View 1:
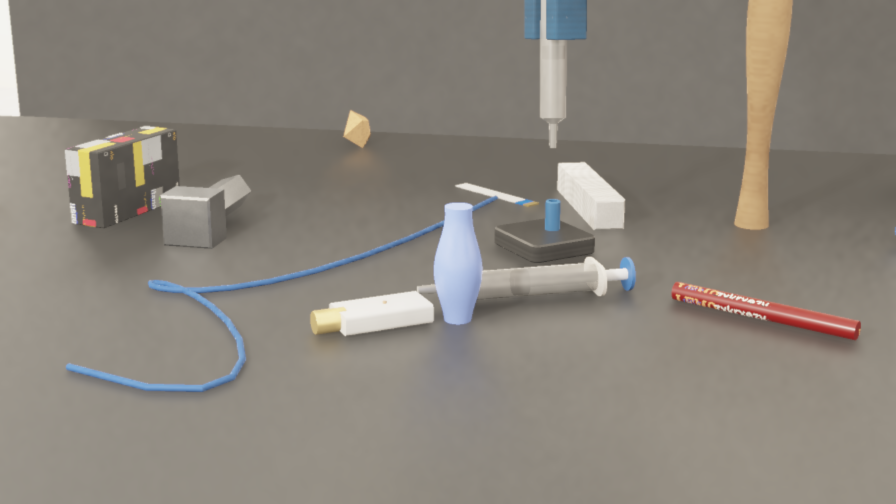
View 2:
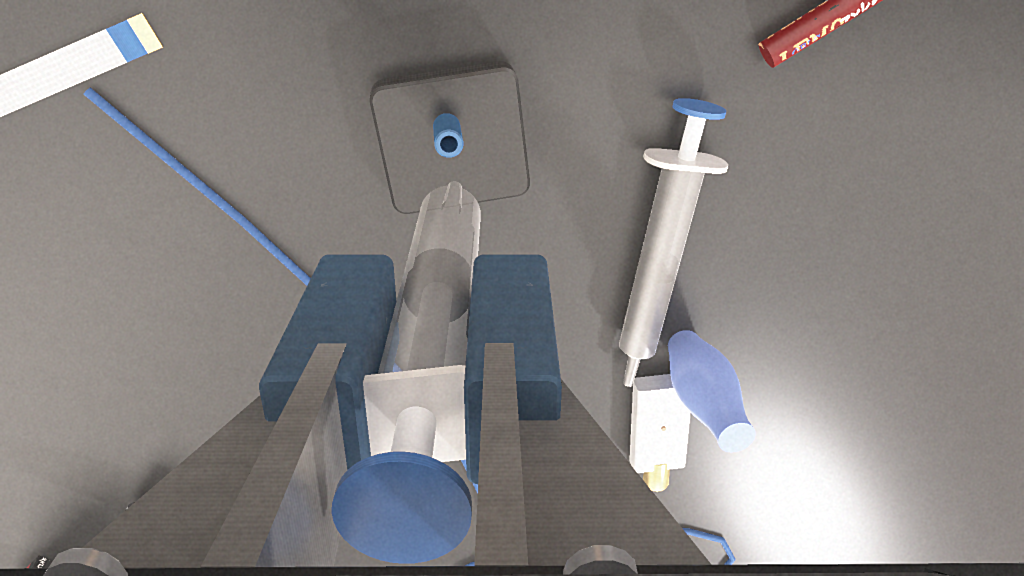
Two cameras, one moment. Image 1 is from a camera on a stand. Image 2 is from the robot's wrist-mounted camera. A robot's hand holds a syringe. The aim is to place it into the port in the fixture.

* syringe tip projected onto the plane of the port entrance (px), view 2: [449, 148]
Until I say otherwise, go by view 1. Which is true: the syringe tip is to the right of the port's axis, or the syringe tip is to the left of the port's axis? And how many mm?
left, 0.9 mm
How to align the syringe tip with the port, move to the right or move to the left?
right
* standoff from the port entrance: 26.3 mm
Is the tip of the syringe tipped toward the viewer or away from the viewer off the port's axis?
toward
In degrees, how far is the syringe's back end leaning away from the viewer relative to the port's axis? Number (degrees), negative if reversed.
6
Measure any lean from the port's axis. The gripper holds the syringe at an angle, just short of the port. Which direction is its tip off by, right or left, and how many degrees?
Right, 2 degrees
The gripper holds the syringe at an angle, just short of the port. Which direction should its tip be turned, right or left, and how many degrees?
Left, 2 degrees
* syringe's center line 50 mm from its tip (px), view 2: [436, 302]
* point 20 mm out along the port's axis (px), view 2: [452, 173]
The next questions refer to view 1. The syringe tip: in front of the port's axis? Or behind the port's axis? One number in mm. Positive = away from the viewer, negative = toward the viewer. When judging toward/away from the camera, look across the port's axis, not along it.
-0.5
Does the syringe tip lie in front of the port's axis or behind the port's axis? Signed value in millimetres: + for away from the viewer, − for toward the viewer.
-0.5
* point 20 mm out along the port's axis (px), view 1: [554, 160]
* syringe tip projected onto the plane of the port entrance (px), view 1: [551, 201]
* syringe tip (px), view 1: [553, 147]
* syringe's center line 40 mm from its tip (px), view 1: [553, 62]
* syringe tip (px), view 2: [454, 188]
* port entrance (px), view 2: [449, 144]
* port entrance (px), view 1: [553, 200]
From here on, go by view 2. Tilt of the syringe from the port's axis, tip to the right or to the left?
right
